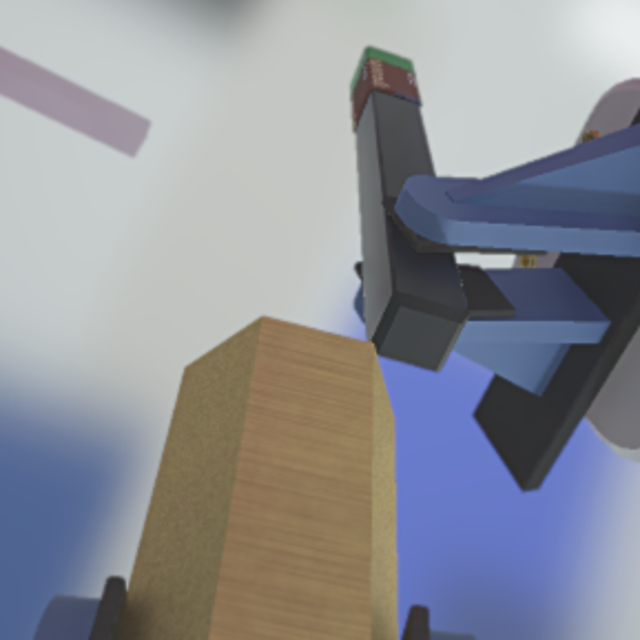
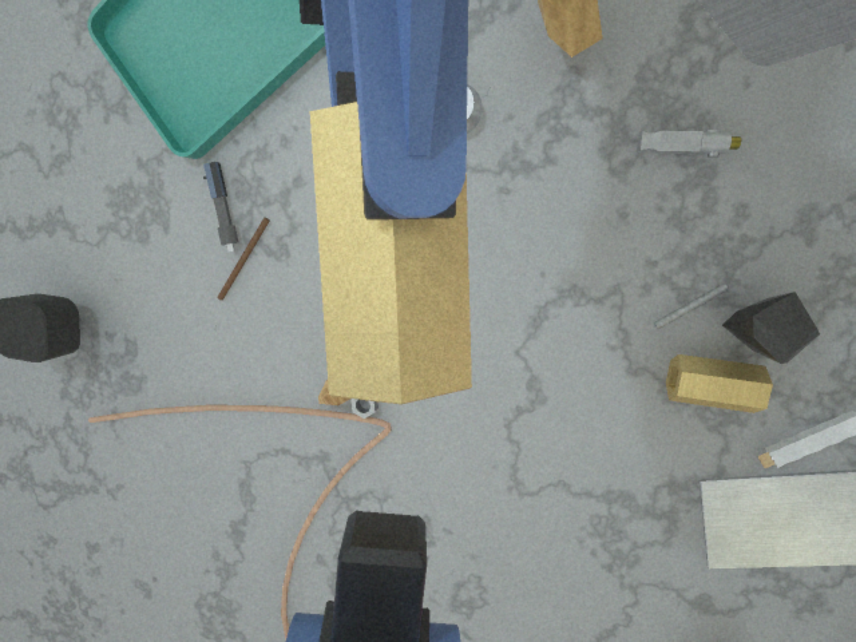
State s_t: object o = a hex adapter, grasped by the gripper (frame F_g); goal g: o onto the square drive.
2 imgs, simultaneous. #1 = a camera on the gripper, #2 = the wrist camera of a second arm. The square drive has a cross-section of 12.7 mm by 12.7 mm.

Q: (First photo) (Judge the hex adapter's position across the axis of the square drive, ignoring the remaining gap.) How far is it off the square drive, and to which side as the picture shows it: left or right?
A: 18.1 mm to the left
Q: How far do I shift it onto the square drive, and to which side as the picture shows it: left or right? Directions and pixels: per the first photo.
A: 18.1 mm to the right
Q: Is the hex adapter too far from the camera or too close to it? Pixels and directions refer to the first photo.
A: Too close to the camera, by 7.4 mm.
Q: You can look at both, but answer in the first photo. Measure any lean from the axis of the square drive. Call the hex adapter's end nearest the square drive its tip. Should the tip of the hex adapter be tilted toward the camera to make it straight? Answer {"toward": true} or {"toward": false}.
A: {"toward": false}
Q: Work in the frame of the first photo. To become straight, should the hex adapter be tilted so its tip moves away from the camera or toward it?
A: It should be tilted so its tip moves away from the camera.
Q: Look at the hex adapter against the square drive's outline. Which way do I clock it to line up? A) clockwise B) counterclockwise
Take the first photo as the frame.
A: A
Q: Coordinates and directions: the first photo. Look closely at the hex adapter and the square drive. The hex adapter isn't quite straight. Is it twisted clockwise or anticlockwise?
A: anticlockwise
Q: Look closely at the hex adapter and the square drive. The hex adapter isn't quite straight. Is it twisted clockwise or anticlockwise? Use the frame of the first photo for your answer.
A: anticlockwise
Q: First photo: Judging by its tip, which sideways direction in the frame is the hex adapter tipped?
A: Right
